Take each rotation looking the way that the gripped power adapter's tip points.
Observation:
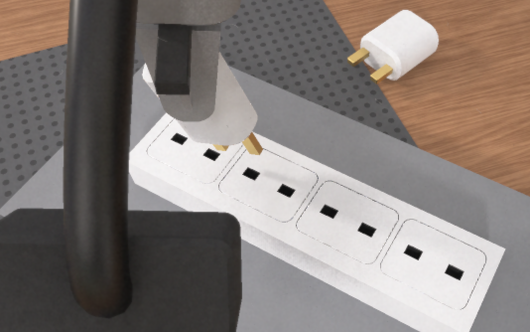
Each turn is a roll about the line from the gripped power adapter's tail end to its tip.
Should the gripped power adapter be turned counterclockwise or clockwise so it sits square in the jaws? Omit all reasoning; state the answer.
counterclockwise
